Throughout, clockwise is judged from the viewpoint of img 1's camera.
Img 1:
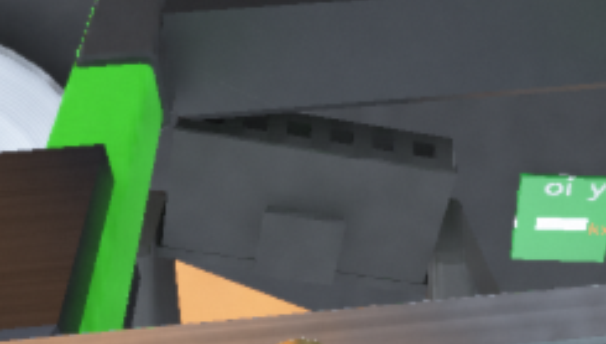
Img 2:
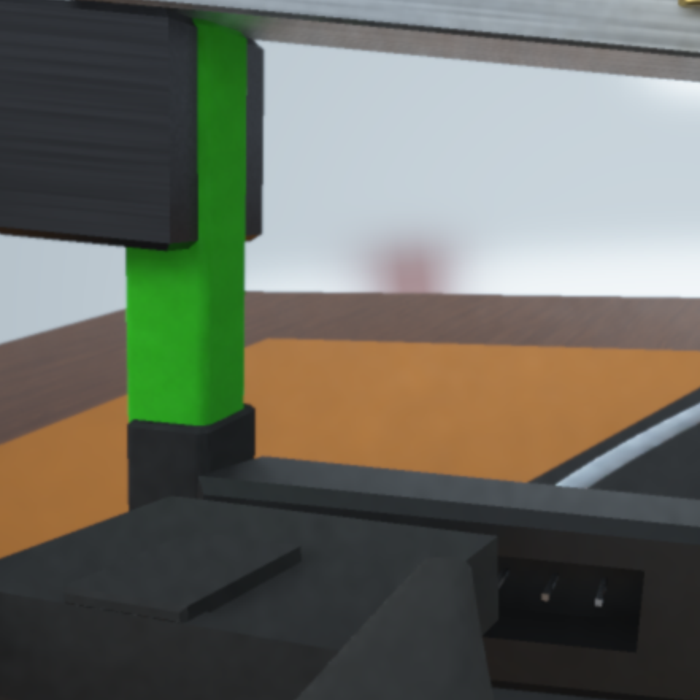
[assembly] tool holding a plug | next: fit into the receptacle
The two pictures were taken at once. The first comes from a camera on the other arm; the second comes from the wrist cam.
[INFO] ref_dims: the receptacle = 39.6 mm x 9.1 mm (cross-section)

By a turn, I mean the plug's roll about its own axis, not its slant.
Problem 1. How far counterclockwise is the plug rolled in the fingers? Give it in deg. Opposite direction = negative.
0
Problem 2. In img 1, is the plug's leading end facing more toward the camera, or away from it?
Toward
